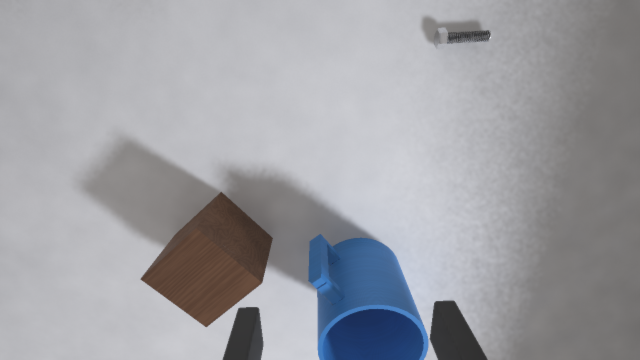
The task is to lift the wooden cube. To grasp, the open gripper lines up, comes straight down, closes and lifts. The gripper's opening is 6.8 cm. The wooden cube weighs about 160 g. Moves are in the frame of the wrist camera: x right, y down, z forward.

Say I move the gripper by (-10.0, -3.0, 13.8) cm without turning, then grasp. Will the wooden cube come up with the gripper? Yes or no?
No

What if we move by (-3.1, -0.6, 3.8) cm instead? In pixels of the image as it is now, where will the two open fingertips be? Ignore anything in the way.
(214, 280) and (345, 275)

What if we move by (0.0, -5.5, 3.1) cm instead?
(273, 187) and (409, 182)
